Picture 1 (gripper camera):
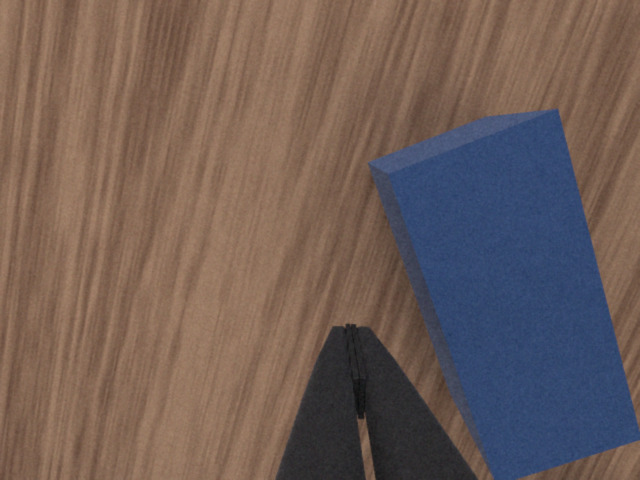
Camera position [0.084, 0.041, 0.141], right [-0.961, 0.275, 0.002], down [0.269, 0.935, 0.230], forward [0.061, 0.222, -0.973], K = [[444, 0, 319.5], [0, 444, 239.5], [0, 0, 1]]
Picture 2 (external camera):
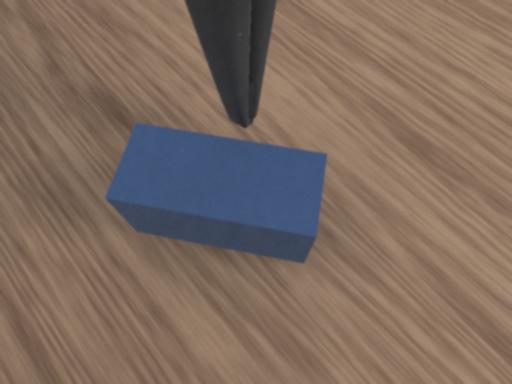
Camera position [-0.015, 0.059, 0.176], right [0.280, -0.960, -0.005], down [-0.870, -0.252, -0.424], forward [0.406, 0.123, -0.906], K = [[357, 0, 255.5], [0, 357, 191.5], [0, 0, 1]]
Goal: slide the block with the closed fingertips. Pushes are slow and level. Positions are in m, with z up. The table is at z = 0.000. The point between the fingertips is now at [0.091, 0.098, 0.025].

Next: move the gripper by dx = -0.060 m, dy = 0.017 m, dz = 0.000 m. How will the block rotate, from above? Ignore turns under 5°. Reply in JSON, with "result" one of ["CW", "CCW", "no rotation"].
{"result": "CCW"}

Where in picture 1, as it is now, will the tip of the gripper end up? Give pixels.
[570, 339]

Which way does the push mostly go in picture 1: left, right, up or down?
right

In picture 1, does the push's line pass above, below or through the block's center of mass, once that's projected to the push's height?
Below it

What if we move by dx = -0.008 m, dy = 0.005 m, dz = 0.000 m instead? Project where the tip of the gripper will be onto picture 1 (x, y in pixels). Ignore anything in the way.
[381, 350]
